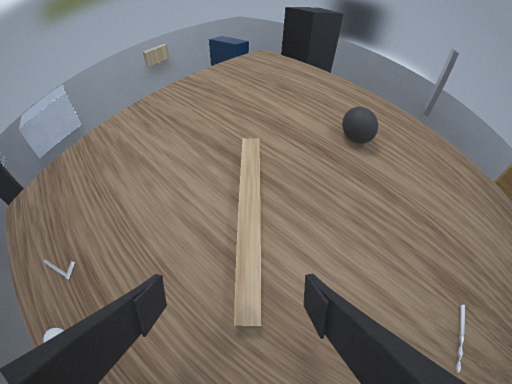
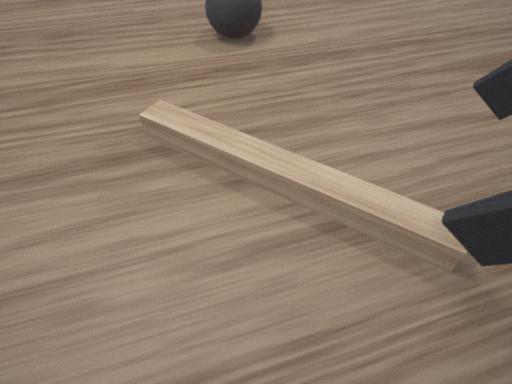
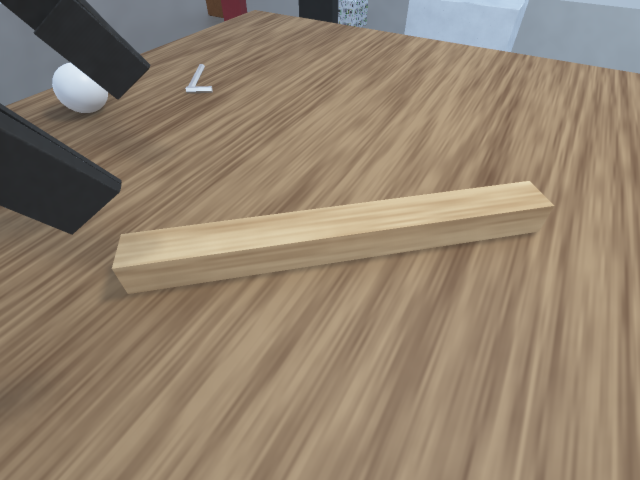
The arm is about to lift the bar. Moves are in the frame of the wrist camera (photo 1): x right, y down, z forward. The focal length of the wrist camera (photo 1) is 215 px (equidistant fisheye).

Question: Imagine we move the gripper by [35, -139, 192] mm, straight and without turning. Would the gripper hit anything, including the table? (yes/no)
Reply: yes

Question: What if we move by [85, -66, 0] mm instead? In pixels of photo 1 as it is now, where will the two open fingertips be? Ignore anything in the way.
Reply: [297, 190] and [414, 188]

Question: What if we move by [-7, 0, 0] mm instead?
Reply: [155, 289] and [293, 291]

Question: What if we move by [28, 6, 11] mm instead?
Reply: [208, 294] and [336, 287]

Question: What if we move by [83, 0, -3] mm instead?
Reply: [292, 297] and [407, 277]
